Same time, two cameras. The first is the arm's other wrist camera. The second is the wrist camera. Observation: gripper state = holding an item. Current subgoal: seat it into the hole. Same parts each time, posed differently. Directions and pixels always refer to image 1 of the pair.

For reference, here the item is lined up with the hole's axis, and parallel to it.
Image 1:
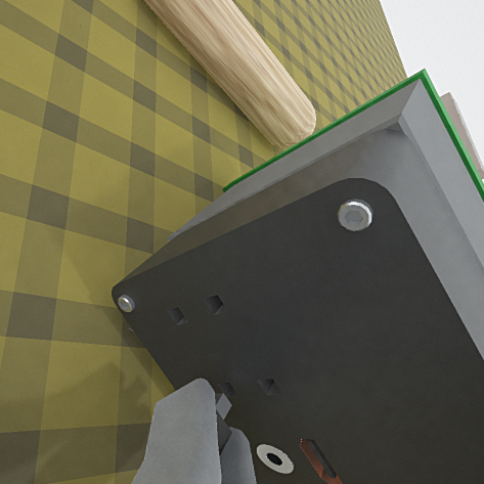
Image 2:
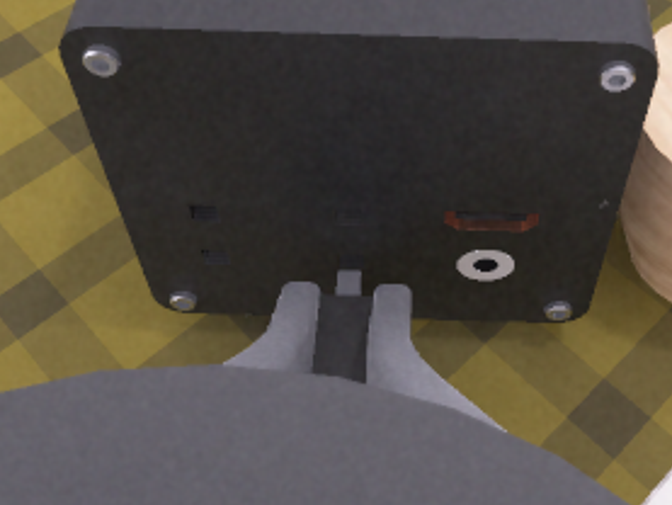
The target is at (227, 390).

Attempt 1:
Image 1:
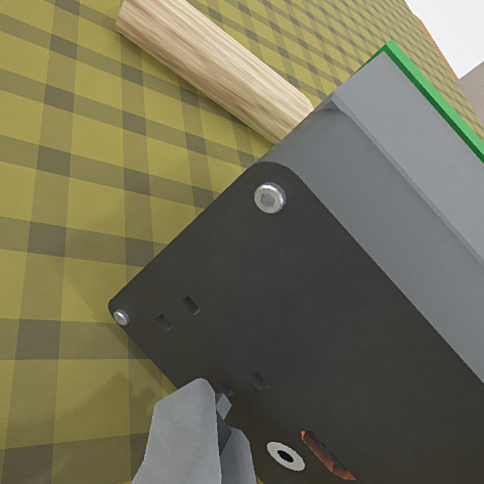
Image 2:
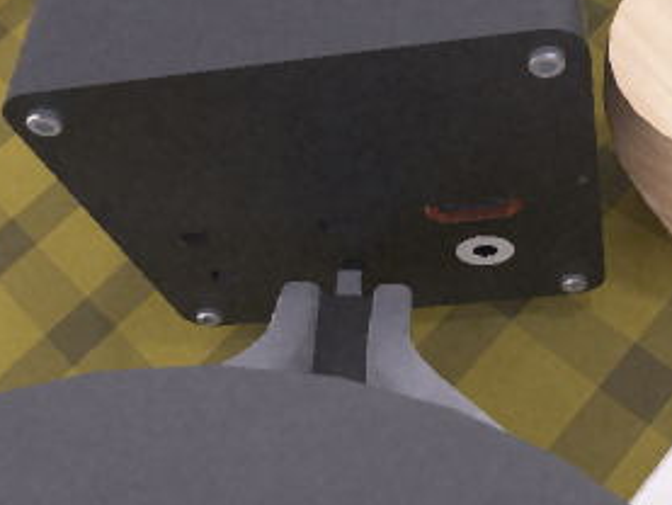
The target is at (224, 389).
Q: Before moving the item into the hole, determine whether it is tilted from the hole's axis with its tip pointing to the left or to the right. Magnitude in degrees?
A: Left, 0.6°
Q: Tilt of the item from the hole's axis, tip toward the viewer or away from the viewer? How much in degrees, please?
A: Away, 4.3°
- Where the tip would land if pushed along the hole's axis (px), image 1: (228, 388)
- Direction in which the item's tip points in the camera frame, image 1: [0.52, -0.45, 0.73]

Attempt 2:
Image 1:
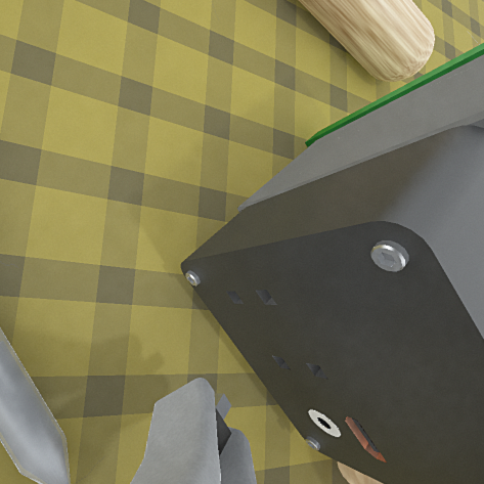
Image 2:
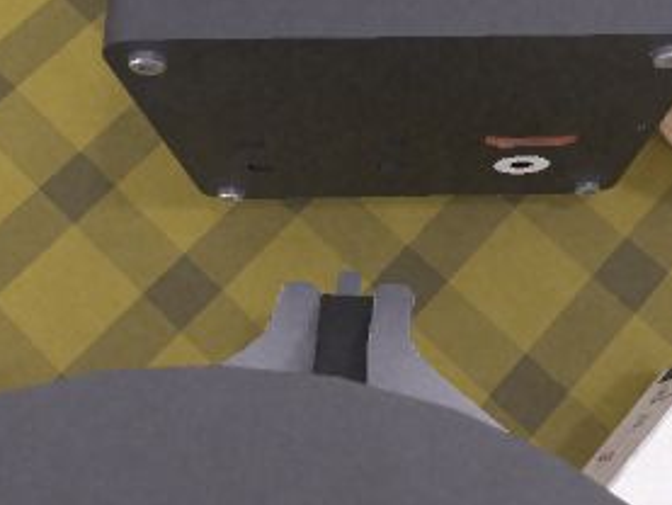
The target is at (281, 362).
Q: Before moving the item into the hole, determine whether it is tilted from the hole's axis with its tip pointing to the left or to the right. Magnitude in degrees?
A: Left, 8.4°
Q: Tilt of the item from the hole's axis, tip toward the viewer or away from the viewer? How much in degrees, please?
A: Away, 18.6°
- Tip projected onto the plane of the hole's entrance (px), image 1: (269, 342)
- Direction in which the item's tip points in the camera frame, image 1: [0.52, -0.45, 0.73]

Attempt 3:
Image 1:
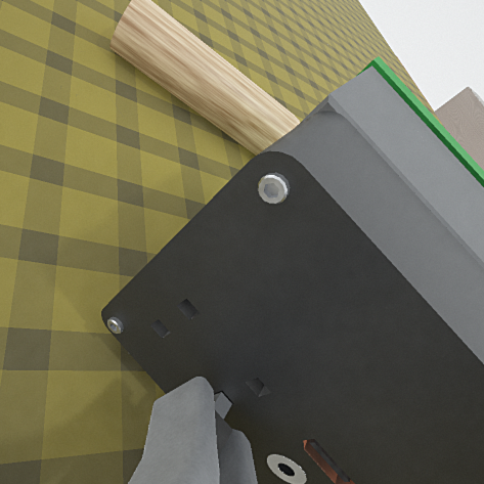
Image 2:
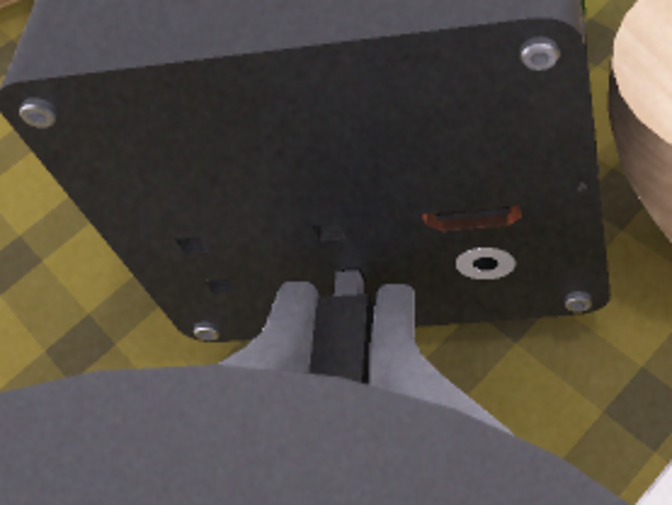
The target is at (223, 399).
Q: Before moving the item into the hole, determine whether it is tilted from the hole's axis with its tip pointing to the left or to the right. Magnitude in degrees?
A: Right, 0.2°
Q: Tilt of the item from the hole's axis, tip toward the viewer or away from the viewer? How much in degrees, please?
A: Toward, 0.2°
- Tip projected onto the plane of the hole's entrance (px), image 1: (222, 398)
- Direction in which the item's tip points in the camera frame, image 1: [0.52, -0.46, 0.72]

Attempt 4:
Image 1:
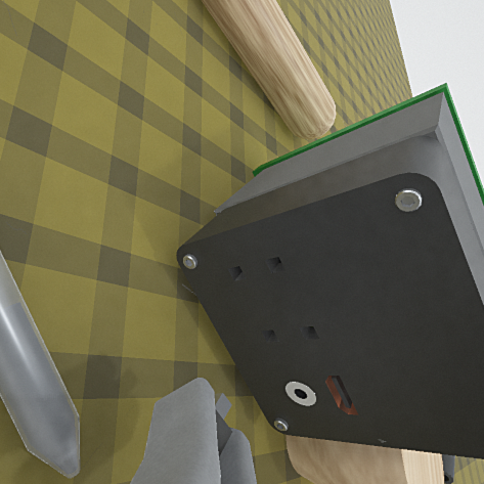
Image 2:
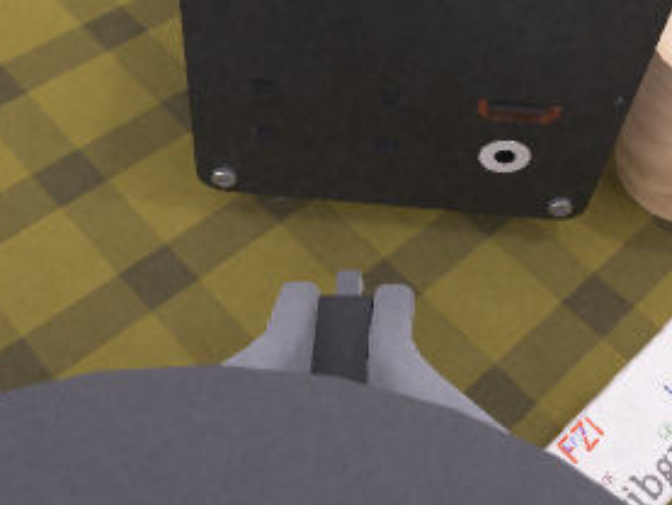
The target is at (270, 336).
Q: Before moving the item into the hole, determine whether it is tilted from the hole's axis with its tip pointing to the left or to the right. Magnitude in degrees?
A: 0.0°
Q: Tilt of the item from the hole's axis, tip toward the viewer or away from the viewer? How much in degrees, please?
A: 0.0°
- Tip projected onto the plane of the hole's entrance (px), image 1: (267, 323)
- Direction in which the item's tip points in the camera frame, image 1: [0.52, -0.45, 0.73]
